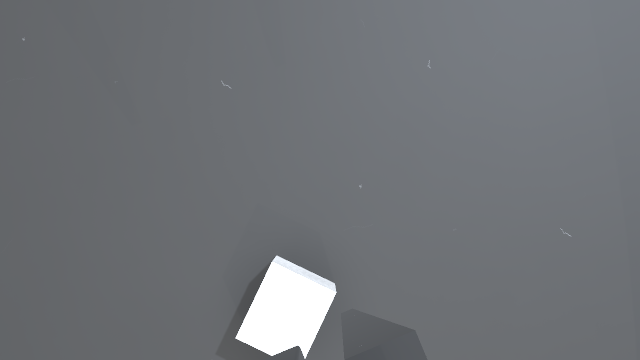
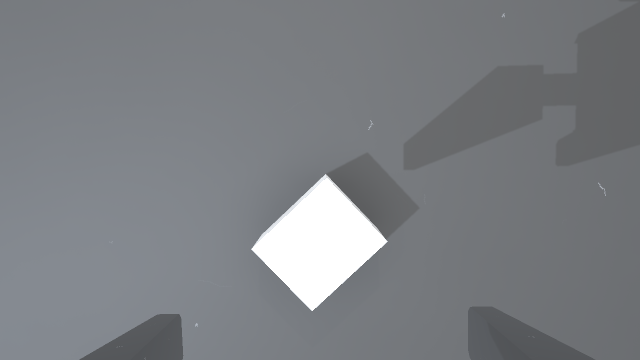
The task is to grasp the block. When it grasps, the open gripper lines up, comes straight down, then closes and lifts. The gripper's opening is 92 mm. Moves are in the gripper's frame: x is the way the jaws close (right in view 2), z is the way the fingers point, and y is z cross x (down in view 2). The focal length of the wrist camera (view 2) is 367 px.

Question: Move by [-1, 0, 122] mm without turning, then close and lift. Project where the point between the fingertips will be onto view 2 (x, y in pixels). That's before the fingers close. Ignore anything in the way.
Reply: [321, 241]

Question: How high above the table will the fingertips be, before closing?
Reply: 25 mm

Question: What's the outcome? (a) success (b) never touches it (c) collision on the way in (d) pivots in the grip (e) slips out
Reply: a

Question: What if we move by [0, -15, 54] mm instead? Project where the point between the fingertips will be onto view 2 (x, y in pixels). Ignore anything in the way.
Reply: [321, 245]

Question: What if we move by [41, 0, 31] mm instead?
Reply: [424, 293]

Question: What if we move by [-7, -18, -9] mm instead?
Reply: [300, 289]

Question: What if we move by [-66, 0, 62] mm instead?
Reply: [188, 274]

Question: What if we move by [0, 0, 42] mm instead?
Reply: [323, 286]

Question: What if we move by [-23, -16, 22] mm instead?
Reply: [261, 264]

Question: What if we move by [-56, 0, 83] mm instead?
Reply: [220, 261]
